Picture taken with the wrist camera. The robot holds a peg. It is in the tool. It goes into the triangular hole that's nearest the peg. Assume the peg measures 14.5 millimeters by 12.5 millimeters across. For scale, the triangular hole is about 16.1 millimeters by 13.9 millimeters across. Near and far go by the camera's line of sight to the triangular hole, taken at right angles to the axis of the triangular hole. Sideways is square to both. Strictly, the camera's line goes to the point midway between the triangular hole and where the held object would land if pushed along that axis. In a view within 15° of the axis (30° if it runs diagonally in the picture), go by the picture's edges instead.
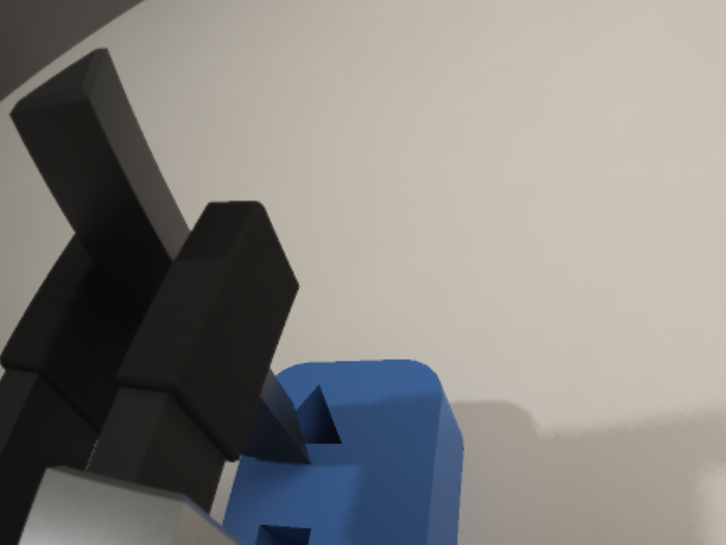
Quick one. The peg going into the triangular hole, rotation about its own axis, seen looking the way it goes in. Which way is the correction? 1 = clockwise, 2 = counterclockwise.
2
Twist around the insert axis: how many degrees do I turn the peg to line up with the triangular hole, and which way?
3°, counterclockwise
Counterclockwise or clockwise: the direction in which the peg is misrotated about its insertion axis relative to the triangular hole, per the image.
clockwise
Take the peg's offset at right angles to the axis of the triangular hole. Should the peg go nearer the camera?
No
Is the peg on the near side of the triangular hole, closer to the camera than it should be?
Yes
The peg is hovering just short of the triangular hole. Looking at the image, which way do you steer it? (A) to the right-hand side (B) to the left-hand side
A
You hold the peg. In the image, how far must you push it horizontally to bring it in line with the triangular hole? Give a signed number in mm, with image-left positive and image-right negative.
-6.3 mm
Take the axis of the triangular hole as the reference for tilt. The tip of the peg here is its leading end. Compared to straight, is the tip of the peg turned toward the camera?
No
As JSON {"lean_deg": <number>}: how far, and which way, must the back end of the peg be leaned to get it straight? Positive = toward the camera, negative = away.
{"lean_deg": -5}
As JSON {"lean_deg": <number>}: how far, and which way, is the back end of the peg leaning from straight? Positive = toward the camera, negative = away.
{"lean_deg": 5}
